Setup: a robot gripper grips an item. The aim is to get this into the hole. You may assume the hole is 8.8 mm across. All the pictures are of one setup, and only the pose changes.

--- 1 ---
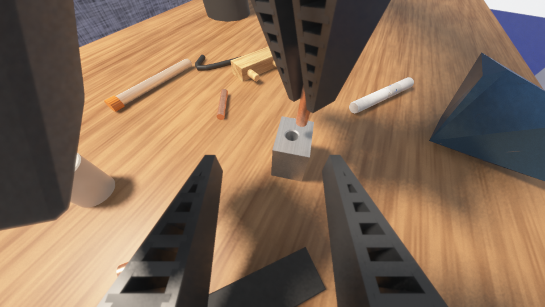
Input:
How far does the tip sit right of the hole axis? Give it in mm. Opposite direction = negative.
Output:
+4.4
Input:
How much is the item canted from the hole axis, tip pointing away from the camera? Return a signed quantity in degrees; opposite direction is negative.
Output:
+3
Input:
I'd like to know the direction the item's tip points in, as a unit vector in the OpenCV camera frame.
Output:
[-0.04, 0.54, 0.84]

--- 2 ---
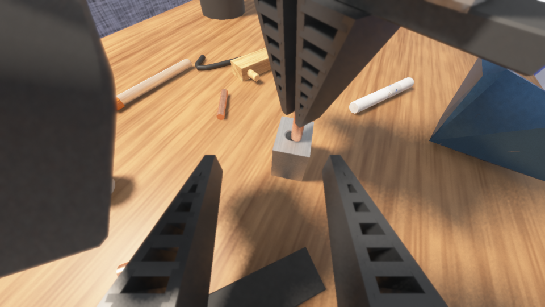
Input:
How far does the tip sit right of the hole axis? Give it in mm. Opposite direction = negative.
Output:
+3.1
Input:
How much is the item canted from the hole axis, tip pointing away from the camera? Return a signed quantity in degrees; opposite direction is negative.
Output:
-3
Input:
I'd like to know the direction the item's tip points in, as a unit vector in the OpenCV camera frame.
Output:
[-0.02, 0.62, 0.78]

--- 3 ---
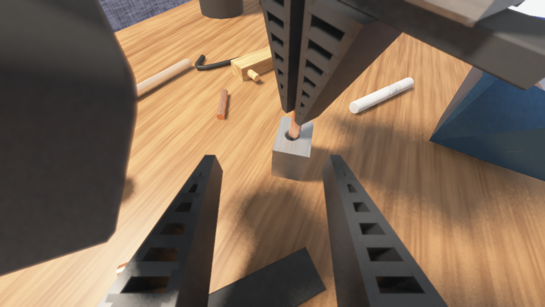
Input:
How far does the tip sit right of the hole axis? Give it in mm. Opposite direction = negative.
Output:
+1.1
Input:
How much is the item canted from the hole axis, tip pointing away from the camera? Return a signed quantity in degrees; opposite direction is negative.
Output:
+1
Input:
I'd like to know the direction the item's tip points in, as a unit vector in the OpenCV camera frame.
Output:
[-0.08, 0.57, 0.82]

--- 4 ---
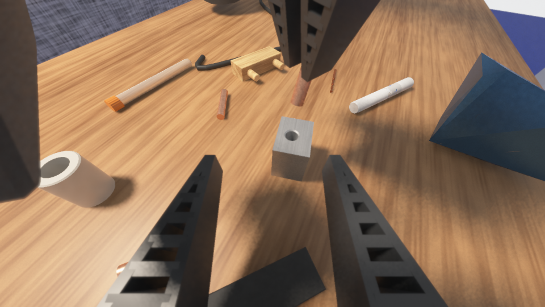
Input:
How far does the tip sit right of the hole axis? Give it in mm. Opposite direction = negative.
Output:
-0.4
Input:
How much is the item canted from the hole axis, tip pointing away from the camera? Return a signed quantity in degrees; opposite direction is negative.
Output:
-18
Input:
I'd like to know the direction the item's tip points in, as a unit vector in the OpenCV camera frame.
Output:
[-0.22, 0.77, 0.60]

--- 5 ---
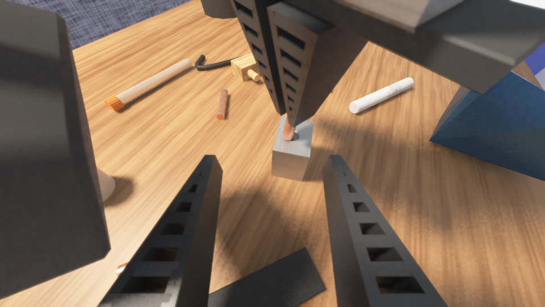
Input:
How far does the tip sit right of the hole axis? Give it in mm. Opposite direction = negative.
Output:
-2.8
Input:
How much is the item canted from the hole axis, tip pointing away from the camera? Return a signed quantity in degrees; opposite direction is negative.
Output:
-5
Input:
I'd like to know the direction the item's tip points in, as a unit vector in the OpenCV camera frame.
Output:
[-0.14, 0.64, 0.76]
